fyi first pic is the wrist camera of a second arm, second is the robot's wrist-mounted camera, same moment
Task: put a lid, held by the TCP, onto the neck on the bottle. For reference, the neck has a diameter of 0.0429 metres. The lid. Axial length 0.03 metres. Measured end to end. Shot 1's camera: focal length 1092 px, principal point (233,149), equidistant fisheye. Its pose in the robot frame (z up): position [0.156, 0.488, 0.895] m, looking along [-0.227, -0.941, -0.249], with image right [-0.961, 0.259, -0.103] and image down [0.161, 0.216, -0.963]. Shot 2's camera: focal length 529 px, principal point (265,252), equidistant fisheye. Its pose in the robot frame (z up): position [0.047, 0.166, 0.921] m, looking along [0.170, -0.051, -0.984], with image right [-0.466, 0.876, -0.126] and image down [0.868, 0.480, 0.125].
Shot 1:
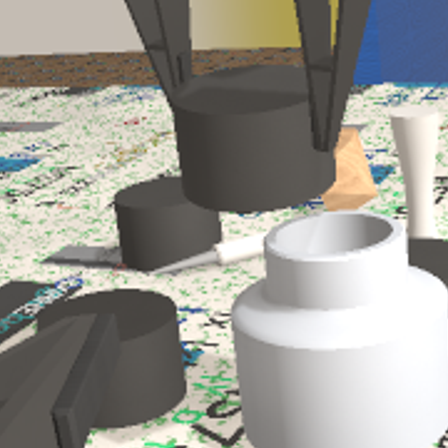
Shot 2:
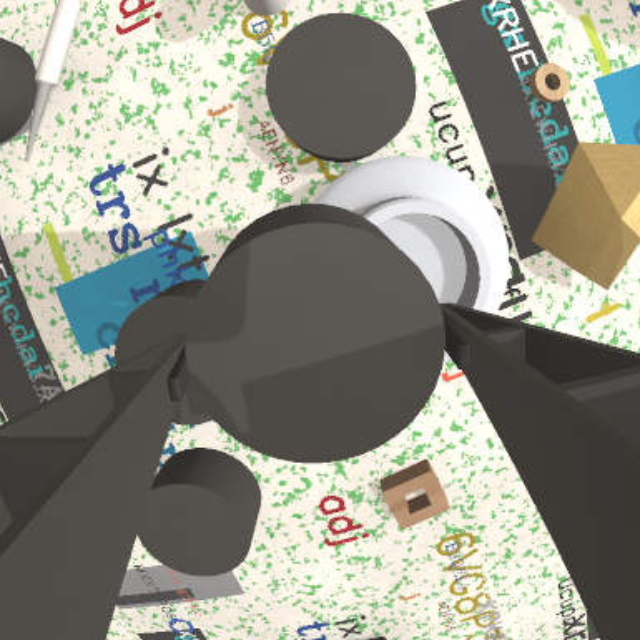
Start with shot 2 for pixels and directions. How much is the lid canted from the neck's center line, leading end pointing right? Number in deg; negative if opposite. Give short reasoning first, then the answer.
Leading end at (311,304)
30 mm back along its center line: (316,353)
If it were straight, that would be at (303,341)
The difference has a component of 12.9 px right
At about 5.55 px/mm, that's 12.9 / 5.55 = 2.3 mm
Its back end leans asin(2.3 / 30) = 4° that way, so its leading end points left
So: -4
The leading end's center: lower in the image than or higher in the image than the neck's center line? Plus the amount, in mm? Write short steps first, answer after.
Leading end at (311,304), neck at (415,281)
Gap along the axis ≈ 13.1 mm
Pushed straight on, it lands at (313,293)
Its miss has a component of 13.9 px down in the image
Scale that way ≈ 3.8 px/mm
Offset = 13.9 / 3.8 = 3.7 mm
So: 3.7 mm lower
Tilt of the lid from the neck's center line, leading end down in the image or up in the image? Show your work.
Leading end at (311,304)
30 mm back along its center line: (316,353)
If it were straight, that would be at (303,341)
The difference has a component of 11.7 px down in the image
At about 5.26 px/mm, that's 11.7 / 5.26 = 2.2 mm
Its back end leans asin(2.2 / 30) = 4° that way, so its leading end points up in the image
So: Up
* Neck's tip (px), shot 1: (334,232)
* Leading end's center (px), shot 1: (259,181)
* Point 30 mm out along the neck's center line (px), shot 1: (326,135)
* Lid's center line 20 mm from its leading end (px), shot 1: (253,120)
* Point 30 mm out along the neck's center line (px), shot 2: (436,307)
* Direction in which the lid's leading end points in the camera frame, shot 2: [0.05, -0.20, 0.98]
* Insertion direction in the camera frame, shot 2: [0.13, -0.13, 0.98]
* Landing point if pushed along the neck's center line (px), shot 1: (263,221)
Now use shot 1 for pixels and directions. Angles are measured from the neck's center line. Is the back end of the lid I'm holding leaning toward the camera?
Yes.
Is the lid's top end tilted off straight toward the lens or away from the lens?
Toward the lens, 6 degrees.
